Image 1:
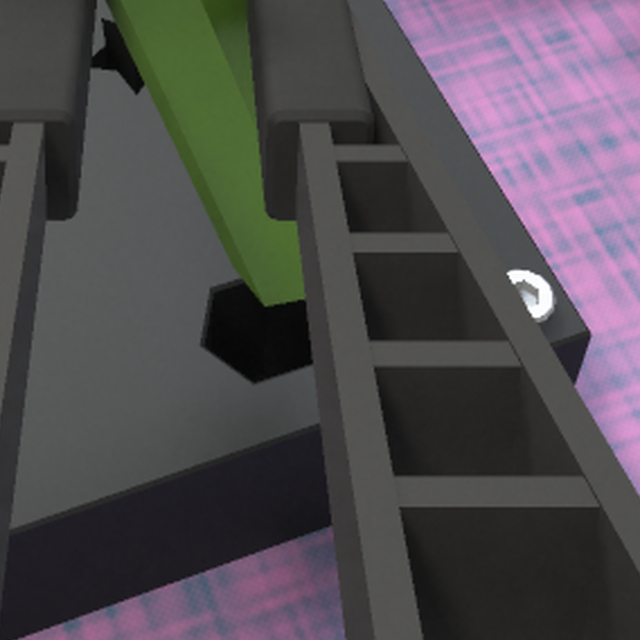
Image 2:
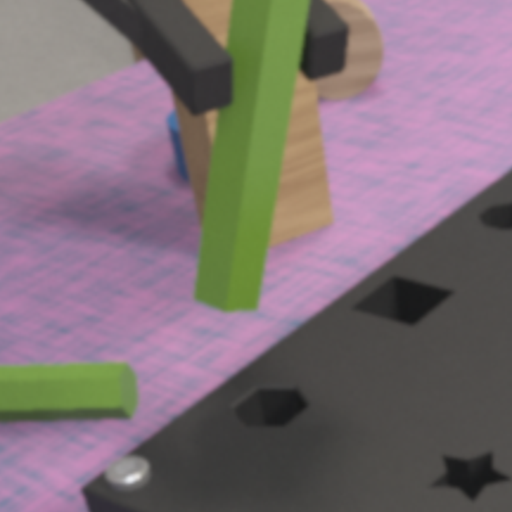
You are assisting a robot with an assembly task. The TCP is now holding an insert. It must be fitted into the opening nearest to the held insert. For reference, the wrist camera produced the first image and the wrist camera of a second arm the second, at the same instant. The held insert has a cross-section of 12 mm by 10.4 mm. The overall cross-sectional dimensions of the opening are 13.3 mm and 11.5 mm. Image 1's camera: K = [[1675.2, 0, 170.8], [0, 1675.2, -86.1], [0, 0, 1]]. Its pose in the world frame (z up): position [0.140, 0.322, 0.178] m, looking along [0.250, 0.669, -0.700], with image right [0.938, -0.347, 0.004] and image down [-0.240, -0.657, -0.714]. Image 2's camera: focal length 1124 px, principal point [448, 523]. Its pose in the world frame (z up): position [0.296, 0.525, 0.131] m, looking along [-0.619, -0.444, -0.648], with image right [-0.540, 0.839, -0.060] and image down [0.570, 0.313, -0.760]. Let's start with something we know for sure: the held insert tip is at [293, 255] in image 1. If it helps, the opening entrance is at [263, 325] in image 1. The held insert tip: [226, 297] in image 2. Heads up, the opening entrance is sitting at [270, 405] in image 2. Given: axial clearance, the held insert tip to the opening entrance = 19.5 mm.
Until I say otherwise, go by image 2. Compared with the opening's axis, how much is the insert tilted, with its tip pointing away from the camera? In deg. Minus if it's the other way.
-3

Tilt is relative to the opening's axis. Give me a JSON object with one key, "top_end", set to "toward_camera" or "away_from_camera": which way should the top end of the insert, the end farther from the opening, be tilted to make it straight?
{"top_end": "toward_camera"}

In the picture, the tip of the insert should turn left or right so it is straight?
right

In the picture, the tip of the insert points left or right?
left

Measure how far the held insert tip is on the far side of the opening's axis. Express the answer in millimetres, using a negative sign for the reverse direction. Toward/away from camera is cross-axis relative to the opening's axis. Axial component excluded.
3

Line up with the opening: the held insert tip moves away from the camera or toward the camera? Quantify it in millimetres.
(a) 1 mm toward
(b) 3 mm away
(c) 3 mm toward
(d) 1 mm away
c

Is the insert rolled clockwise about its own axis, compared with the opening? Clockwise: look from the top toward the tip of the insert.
yes

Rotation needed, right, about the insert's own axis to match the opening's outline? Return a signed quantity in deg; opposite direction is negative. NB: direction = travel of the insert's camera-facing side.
20
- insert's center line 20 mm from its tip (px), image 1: [232, 117]
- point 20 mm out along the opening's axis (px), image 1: [271, 212]
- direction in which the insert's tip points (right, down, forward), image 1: [0.31, 0.73, 0.61]
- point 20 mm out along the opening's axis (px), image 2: [249, 301]
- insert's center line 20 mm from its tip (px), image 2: [244, 176]
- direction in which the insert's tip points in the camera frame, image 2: [-0.24, 0.82, 0.53]
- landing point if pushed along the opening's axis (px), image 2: [247, 398]
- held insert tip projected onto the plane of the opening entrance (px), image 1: [283, 364]

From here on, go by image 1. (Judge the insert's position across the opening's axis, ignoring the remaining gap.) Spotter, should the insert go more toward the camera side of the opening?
No

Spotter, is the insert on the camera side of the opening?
Yes
